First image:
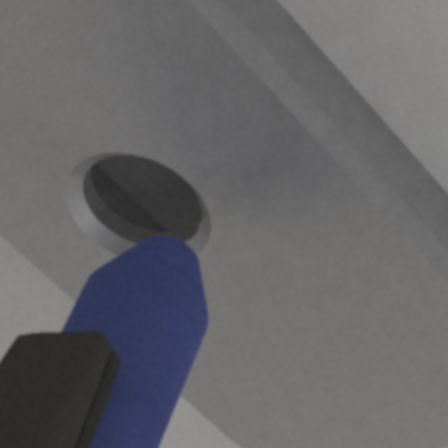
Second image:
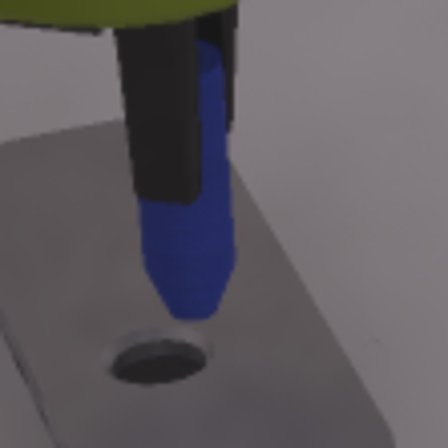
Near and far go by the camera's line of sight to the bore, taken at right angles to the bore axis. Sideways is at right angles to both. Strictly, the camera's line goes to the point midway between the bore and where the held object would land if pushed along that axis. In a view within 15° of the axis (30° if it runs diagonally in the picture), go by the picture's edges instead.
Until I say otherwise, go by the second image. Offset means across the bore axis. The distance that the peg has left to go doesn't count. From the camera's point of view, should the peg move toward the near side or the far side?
Toward the far side.
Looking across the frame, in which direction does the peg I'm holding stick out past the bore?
To the right.
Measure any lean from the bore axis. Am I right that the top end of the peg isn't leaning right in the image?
No
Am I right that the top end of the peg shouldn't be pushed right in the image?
Yes
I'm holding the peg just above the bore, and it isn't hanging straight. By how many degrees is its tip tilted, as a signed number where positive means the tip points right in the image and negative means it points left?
-3°
